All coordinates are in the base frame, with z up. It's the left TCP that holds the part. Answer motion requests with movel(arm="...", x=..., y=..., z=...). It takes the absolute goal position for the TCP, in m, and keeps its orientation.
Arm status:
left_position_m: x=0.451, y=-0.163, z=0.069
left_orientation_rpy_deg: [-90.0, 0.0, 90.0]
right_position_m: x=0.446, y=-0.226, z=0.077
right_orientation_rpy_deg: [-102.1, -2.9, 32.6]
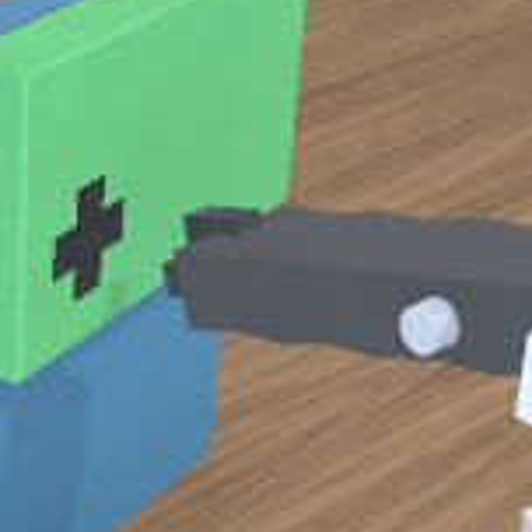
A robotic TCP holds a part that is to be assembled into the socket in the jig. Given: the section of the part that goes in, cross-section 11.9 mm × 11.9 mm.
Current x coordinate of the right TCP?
0.446
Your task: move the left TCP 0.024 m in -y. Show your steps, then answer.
Now at x=0.451, y=-0.163, z=0.069
Move by x=0.000, y=-0.024, z=0.000
x: 0.451 + 0.000 = 0.451
y: -0.163 - 0.024 = -0.187
z: 0.069 + 0.000 = 0.069
Final answer: movel(arm="left", x=0.451, y=-0.187, z=0.069)
